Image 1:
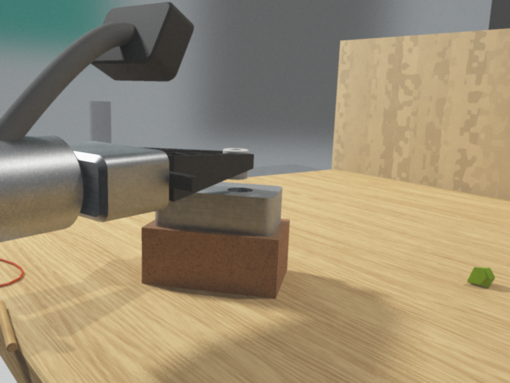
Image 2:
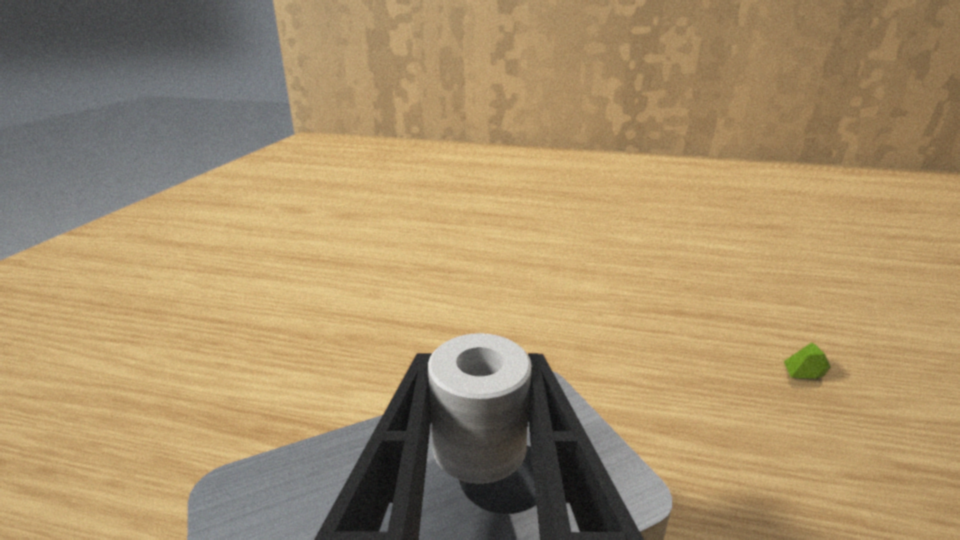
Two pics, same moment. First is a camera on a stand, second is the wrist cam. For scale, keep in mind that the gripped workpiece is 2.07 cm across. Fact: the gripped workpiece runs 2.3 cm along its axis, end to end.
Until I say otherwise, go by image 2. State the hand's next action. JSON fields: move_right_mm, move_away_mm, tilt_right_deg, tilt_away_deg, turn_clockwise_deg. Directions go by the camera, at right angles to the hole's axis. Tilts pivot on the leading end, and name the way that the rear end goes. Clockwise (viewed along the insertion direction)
{"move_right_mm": 5.7, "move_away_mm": 0.2, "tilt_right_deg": 0, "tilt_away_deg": 0, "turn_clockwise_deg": 0}
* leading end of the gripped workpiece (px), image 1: (235, 177)
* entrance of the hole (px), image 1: (240, 189)
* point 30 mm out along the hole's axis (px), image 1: (241, 152)
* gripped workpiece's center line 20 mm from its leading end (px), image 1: (235, 153)
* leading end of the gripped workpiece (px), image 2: (479, 444)
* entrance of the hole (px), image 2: (504, 473)
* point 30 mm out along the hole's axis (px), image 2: (508, 369)
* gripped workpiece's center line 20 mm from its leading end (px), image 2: (479, 372)
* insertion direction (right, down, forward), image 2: [0.00, 0.89, 0.46]
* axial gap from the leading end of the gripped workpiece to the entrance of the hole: 9.1 mm
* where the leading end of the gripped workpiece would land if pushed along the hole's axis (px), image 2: (479, 474)
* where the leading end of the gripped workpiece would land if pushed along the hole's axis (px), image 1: (234, 188)
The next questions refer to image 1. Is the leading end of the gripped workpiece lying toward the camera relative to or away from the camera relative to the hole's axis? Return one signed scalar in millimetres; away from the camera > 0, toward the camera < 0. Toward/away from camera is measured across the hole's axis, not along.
3.5
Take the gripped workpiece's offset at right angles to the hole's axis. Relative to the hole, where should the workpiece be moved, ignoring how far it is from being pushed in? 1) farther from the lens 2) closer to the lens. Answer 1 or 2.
2
